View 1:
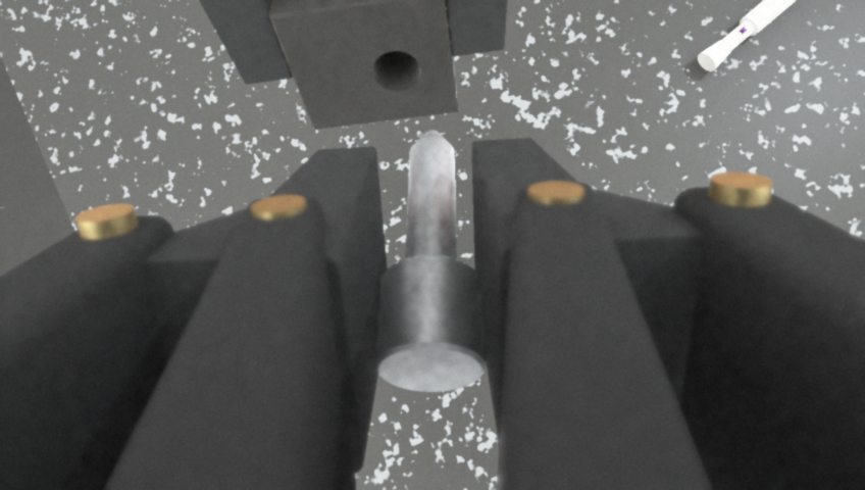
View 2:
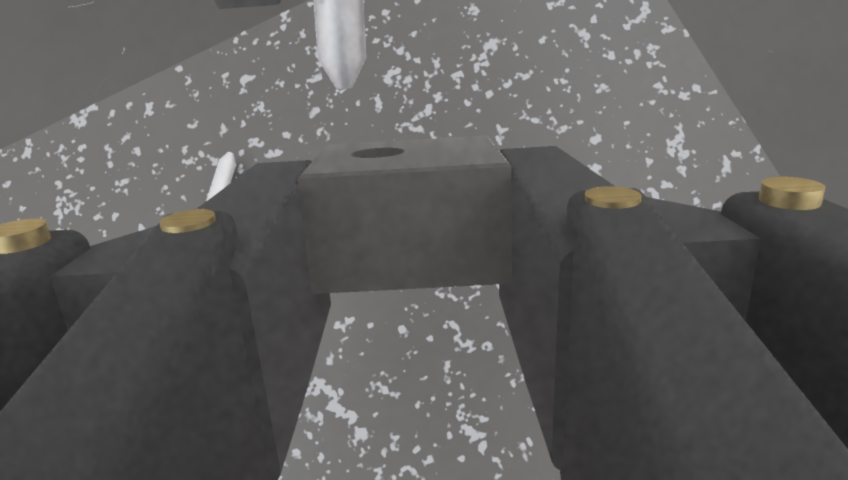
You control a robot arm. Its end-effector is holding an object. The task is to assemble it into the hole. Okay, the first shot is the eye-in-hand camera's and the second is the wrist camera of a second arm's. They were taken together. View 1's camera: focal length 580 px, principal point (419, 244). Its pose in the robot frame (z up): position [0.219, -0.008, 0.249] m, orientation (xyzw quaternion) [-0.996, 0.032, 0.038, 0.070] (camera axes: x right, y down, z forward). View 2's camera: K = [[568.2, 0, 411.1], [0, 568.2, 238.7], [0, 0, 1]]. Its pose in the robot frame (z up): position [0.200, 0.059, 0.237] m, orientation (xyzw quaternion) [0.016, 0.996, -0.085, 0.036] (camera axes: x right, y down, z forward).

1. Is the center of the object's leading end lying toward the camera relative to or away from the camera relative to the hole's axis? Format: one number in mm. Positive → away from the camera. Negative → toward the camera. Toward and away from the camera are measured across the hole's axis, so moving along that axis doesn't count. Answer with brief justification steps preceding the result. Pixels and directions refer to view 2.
View 2: tip at (344, 88), hole at (377, 152)
View 1: tip at (432, 135), hole at (396, 71)
Let g be the gap along the axis, d the offset away from view 2's camera, and s the offset to the right in view 2
s ≈ -4.1 mm
In view 2 it looks 9.9 mm out along the axis: 0.98 g + 0.17 d = 9.9
In view 1 it looks 9.8 mm out along the axis: 0.6 g + 0.77 d + 0.23 s = 9.8
Solving: g = 8.9 mm, d = 7.0 mm
So: 7.0
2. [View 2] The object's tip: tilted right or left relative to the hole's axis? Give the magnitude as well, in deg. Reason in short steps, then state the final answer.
Tip at (344, 88)
10 mm back along its center line: (339, 16)
If it were straight, that would be at (337, 16)
The difference has a component of 2.2 px right
At about 6.97 px/mm, that's 2.2 / 6.97 = 0.3 mm
Its rear end leans asin(0.3 / 10) = 2° that way, so its tip points left
So: 2° left
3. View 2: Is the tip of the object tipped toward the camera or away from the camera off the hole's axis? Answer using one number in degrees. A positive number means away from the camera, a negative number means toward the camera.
0
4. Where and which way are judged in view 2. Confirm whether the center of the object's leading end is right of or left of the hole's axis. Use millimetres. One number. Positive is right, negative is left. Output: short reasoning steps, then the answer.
Tip at (344, 88), hole at (377, 152)
Gap along the axis ≈ 8.8 mm
Pushed straight in, it lands at (349, 146)
Its miss has a component of 27.3 px left
Scale that way ≈ 6.72 px/mm
Offset = 27.3 / 6.72 = 4.1 mm
So: -4.1
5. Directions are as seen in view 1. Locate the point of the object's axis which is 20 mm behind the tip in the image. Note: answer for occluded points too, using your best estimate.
(431, 232)
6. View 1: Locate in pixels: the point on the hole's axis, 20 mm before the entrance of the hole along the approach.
(395, 159)
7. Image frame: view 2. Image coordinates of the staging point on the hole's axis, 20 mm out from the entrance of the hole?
(365, 2)
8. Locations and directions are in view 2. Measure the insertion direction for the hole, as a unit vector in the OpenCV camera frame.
[0.06, 0.94, 0.32]
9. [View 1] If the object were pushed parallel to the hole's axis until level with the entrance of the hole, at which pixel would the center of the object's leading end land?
(430, 100)
